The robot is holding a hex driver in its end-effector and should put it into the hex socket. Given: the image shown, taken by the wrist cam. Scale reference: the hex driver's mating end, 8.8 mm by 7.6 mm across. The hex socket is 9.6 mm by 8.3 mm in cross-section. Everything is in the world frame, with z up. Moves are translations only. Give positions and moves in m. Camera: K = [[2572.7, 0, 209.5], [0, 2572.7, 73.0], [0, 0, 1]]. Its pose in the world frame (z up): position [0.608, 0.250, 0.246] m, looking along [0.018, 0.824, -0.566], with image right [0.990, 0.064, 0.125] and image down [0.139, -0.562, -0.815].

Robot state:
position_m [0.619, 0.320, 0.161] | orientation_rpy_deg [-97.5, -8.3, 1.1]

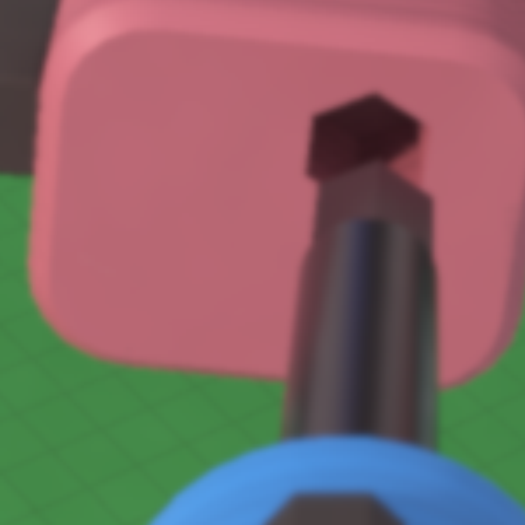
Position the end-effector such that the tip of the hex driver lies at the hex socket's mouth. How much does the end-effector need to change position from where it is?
[0.000, 0.011, -0.003]

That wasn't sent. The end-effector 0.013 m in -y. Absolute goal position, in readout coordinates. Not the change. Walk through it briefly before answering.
Now at [0.619, 0.320, 0.161]
Move by [0.000, -0.013, 0.000]
x: 0.619 + 0.000 = 0.619
y: 0.320 - 0.013 = 0.307
z: 0.161 + 0.000 = 0.161
Answer: [0.619, 0.307, 0.161]
